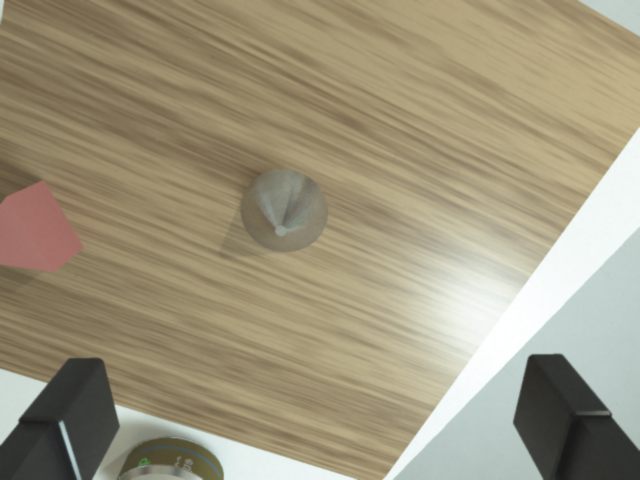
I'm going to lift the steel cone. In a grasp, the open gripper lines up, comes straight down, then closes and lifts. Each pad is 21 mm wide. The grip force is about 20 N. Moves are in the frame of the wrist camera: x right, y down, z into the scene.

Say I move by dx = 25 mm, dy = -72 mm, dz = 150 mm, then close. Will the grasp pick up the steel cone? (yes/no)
no

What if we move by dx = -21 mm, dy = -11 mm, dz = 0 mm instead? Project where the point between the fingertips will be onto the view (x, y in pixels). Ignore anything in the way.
[235, 350]

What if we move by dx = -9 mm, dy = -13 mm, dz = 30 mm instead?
[289, 320]

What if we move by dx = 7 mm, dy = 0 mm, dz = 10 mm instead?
[342, 379]

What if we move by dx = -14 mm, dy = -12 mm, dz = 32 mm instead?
[277, 324]

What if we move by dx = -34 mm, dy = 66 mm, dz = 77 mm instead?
[240, 478]

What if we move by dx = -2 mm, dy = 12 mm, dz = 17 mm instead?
[310, 411]
